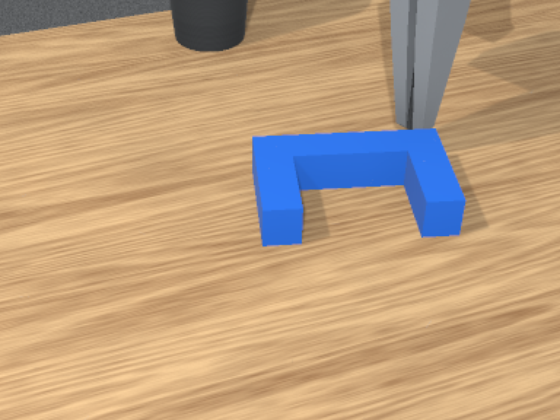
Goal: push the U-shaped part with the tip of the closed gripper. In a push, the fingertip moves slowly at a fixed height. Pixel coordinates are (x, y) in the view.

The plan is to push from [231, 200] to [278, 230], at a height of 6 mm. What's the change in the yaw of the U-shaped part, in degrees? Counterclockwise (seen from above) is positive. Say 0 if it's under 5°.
21
